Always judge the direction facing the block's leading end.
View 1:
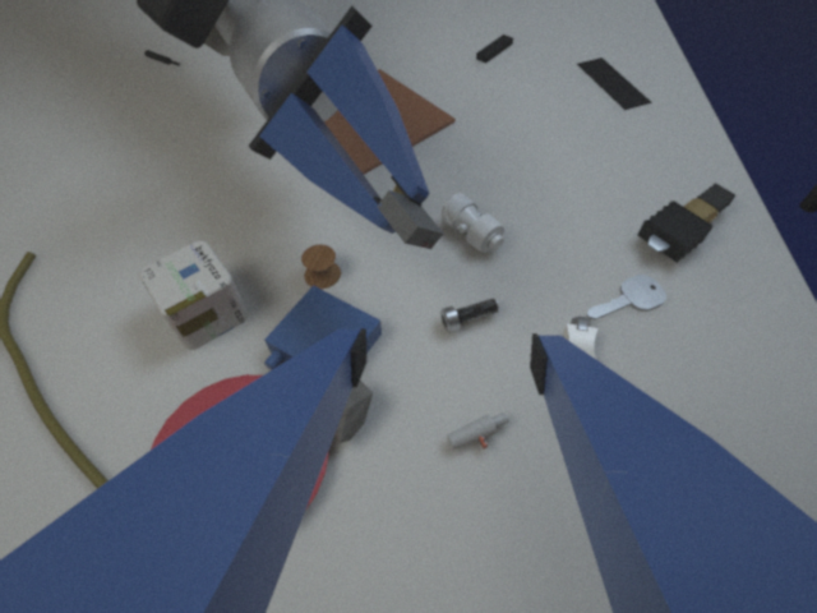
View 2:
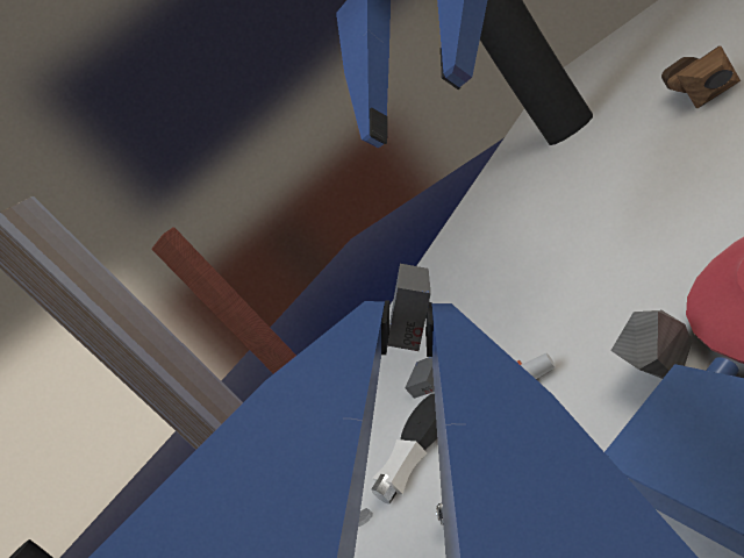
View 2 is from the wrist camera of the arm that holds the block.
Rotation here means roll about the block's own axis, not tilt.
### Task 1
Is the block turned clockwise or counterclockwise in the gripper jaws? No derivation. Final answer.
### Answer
Counterclockwise
